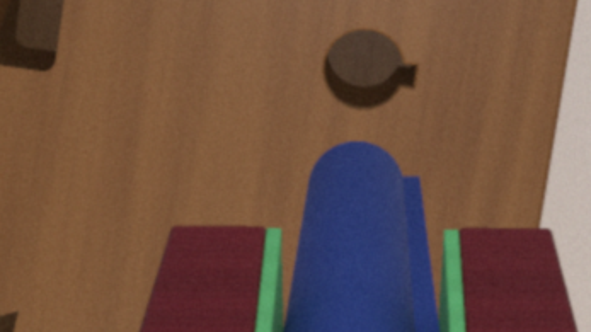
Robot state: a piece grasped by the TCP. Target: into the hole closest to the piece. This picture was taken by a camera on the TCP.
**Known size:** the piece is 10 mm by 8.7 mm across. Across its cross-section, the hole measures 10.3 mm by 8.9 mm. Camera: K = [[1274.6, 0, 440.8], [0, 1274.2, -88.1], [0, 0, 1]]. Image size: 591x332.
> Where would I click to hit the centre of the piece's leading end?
(356, 186)
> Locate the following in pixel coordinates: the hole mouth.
(364, 68)
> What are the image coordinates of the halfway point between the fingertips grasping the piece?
(361, 301)
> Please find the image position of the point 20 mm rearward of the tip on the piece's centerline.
(352, 265)
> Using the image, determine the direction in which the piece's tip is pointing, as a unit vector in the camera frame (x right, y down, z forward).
[-0.05, -0.08, 1.00]
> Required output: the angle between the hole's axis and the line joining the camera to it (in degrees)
12
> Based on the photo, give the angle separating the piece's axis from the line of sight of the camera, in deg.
17
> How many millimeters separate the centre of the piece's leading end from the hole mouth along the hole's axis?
Unclear from nearly end-on: probably 16 to 31 mm. A side view would settle it.
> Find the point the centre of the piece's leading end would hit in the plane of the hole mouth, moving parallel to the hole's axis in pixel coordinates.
(359, 112)
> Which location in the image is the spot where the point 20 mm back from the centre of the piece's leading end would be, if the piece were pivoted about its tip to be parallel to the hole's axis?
(352, 265)
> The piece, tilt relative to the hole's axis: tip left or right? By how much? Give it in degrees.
0°
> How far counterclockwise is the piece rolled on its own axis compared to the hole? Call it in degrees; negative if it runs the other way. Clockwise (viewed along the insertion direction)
+8
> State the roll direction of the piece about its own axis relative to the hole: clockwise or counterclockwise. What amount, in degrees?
8° counterclockwise
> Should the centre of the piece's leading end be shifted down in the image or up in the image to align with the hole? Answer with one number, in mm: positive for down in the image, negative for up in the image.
-5.0
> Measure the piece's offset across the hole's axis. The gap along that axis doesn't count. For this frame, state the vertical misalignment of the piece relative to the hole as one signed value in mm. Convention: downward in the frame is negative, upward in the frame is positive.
-5.0 mm
